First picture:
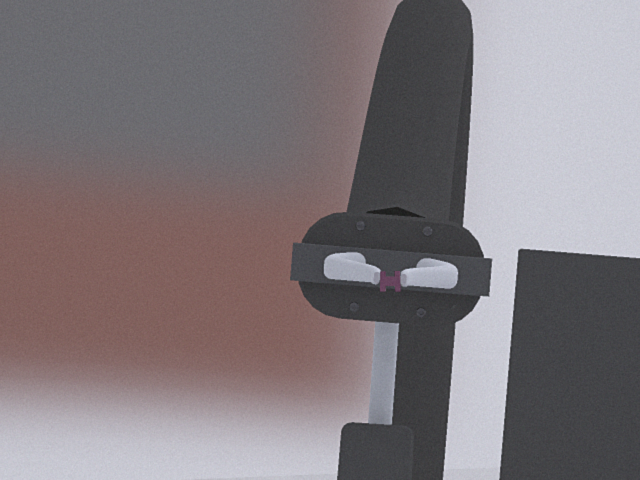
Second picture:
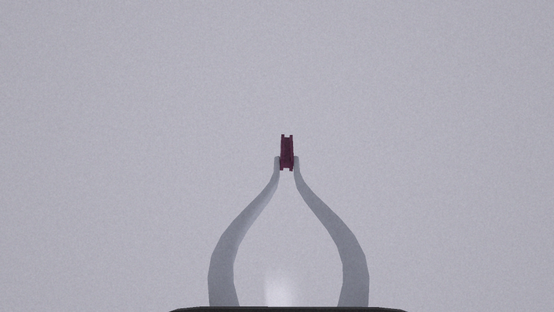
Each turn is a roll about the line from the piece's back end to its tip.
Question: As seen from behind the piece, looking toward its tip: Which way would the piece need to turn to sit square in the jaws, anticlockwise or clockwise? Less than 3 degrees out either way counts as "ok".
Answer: anticlockwise

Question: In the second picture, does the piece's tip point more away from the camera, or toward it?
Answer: away

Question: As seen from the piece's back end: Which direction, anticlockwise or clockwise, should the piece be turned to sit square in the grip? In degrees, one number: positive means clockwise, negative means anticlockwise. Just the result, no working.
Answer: -6
